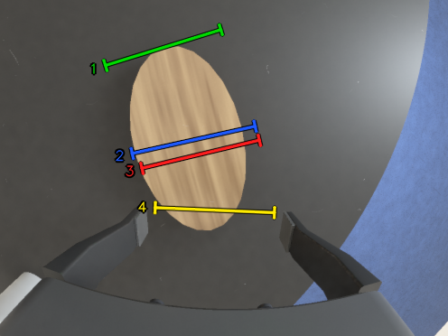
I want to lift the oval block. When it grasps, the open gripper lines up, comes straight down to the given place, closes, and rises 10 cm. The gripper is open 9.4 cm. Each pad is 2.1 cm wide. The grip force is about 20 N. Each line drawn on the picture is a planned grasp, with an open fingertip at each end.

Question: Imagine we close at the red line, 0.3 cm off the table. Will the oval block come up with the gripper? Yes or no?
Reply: Yes
